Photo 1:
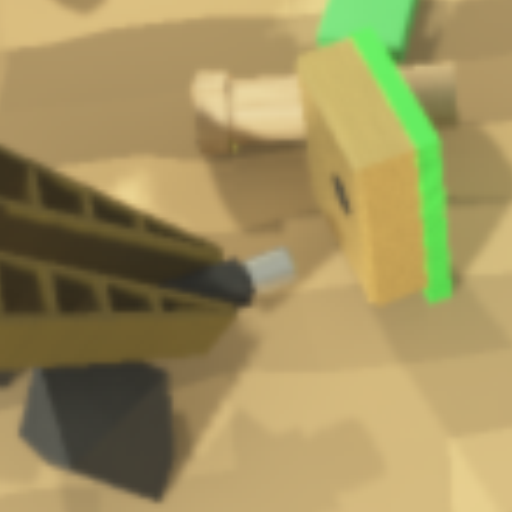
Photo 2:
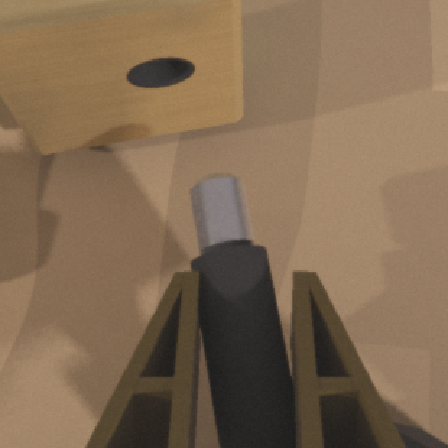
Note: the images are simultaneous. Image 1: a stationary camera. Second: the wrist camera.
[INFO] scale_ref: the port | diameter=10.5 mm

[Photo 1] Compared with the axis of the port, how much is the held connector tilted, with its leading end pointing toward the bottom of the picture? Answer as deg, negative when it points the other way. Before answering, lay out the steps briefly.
Leading end at (293, 262)
20 mm back along its center line: (221, 289)
If it were straight, that would be at (221, 288)
The difference has a component of 0.4 px toward the bottom of the picture
At about 3.9 px/mm, that's 0.4 / 3.9 = 0.1 mm
Its rear end leans asin(0.1 / 20) = 0° that way
Final answer: 0
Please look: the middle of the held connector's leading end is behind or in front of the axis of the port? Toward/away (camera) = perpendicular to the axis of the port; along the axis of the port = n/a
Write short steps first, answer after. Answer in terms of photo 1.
Photo 1: leading end at (293, 262), port at (341, 194)
Photo 2: leading end at (214, 179), port at (160, 73)
Let g be the gap along the axis, d the offset away from photo 1's camera, and s the offset downward in photo 1
s ≈ 12.2 mm
In photo 1 it looks 17.5 mm out along the axis: 0.98 g + 0.18 d = 17.5
In photo 2 it looks 6.7 mm across the axis (right is positive): -0.6 d + 0.8 s = 6.7
Solving: g = 16.9 mm, d = 5.1 mm
Final answer: behind
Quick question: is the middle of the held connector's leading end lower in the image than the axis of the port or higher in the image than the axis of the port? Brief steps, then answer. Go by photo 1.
Leading end at (293, 262), port at (341, 194)
Gap along the axis ≈ 16.9 mm
Pushed straight in, it lands at (354, 239)
Its miss has a component of 47.1 px toward the bottom of the picture
Scale that way ≈ 3.85 px/mm
Offset = 47.1 / 3.85 = 12.2 mm
Final answer: lower
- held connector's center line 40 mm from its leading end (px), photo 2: (257, 417)
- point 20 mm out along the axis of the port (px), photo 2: (177, 182)
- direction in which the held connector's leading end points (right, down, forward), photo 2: [-0.18, -0.88, 0.44]
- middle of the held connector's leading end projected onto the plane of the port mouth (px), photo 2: (200, 93)
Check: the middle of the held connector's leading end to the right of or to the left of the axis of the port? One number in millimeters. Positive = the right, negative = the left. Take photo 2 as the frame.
6.4
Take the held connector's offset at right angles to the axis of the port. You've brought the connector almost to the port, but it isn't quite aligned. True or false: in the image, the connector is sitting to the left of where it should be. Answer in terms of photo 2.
False
